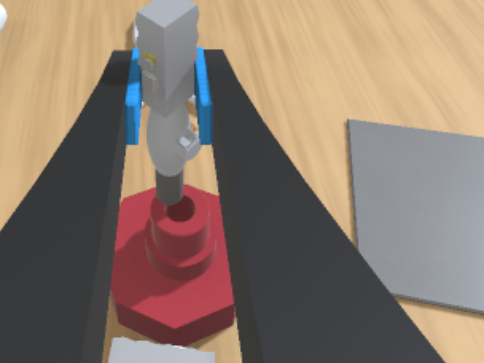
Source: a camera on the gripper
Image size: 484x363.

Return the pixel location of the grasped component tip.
(169, 193)
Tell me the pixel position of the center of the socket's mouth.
(179, 208)
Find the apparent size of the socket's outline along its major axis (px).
31
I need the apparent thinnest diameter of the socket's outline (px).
28
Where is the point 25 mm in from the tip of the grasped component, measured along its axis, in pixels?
(168, 132)
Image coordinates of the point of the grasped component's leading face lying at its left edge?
(156, 193)
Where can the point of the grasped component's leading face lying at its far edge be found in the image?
(169, 181)
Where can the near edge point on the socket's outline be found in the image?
(180, 222)
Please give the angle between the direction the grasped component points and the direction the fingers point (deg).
69
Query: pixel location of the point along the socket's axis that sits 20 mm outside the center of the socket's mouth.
(178, 159)
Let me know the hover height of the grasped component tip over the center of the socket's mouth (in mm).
4
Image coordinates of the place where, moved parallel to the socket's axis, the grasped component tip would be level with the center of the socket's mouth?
(170, 201)
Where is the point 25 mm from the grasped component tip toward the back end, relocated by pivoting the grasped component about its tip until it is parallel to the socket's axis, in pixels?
(166, 129)
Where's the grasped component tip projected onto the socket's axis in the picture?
(179, 199)
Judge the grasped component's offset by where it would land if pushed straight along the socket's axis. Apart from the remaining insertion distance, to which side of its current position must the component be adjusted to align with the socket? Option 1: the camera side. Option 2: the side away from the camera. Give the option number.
1
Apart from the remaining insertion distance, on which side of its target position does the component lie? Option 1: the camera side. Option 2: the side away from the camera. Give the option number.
2
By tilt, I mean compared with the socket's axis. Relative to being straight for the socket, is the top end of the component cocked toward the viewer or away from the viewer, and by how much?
Toward the viewer, 2°
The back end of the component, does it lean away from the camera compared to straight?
No
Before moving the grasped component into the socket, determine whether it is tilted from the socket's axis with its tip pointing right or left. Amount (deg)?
1° left
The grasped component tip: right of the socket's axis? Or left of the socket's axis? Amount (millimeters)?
3 mm left
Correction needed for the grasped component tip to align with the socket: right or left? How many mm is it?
3 mm right
